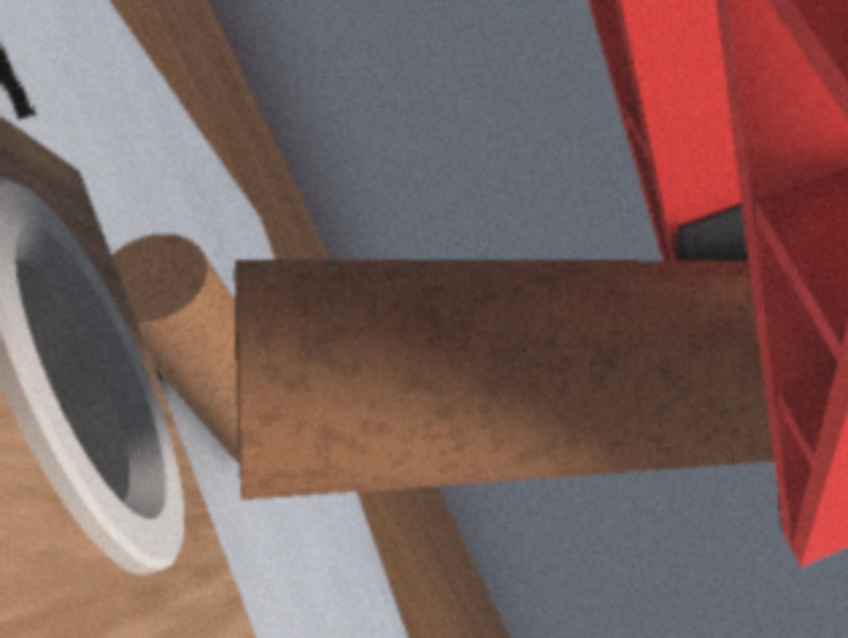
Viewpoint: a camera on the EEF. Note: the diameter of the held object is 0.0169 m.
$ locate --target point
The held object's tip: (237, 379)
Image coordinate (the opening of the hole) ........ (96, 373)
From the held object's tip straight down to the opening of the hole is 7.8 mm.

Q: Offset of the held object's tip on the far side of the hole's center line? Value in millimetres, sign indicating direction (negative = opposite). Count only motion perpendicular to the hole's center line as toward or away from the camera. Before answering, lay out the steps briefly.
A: Tip at (237, 379), hole at (96, 373)
Gap along the axis ≈ 7.8 mm
Pushed straight in, it lands at (122, 420)
Its miss has a component of 4.8 px farther from the camera
Scale that way ≈ 3.95 px/mm
Offset = 4.8 / 3.95 = 1.2 mm
=> 1.2
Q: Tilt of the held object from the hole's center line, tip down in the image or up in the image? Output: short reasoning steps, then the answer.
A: Tip at (237, 379)
30 mm back along its center line: (648, 365)
If it were straight, that would be at (638, 239)
The difference has a component of 125.5 px down in the image
At about 12.78 px/mm, that's 125.5 / 12.78 = 9.8 mm
Its rear end leans asin(9.8 / 30) = 19° that way, so its tip points up in the image
=> up
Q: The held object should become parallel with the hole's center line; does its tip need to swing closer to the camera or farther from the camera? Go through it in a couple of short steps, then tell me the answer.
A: If it were straight, the held object would be seen about 81° from end-on
It's seen about 91° from end-on
Its rear end leans 91 - 81 = 10° farther from the camera, so its tip points closer to the camera
=> farther
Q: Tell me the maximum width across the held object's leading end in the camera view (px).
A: 239 px
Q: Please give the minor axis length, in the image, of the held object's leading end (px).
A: 4 px
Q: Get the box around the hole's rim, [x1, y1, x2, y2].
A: [30, 250, 155, 494]
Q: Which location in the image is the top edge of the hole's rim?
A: (43, 250)
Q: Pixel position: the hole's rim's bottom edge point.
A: (148, 493)
